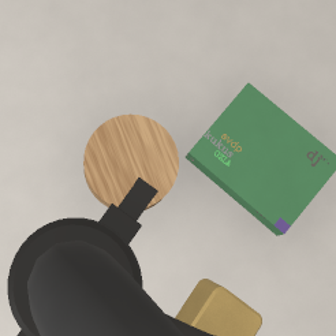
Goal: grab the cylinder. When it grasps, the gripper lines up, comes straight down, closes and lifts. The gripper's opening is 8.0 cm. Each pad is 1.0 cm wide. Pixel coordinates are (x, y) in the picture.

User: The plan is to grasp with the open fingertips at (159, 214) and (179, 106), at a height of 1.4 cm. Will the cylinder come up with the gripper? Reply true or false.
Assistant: false
